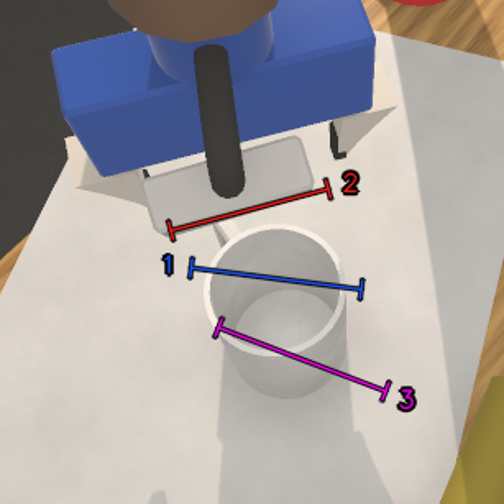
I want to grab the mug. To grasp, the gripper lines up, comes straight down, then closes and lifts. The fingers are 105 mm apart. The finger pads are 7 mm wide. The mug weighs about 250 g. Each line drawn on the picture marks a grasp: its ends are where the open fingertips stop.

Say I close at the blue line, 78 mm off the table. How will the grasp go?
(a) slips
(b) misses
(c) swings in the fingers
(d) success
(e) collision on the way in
d
